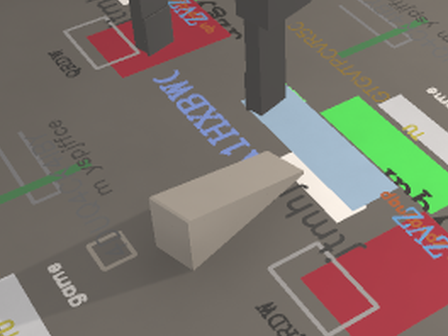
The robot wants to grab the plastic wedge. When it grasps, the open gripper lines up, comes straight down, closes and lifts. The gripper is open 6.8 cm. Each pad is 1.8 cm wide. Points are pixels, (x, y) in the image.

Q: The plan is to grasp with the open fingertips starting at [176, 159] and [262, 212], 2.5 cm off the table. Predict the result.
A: It's held firmly, and lifts cleanly.
